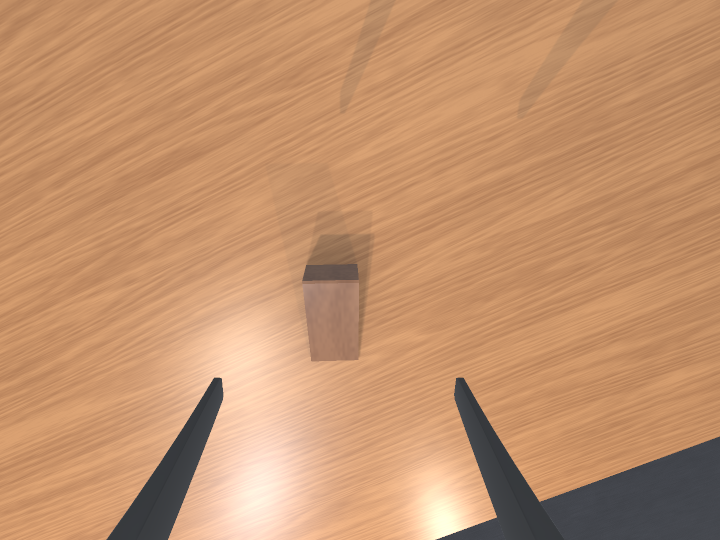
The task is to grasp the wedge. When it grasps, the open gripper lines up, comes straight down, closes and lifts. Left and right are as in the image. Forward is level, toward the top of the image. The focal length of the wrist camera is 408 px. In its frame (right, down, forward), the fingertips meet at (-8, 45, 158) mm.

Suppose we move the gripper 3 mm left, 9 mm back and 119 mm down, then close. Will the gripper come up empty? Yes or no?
No

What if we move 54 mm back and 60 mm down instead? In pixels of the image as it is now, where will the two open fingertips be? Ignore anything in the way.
(263, 401) and (420, 401)

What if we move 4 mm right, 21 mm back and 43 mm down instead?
(258, 367) and (436, 368)

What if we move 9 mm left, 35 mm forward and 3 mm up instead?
(182, 308) and (439, 310)

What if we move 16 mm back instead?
(227, 421) and (451, 420)

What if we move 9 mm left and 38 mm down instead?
(224, 337) and (415, 338)

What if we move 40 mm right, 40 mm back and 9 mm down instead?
(331, 448) and (531, 446)

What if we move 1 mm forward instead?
(222, 384) and (455, 384)
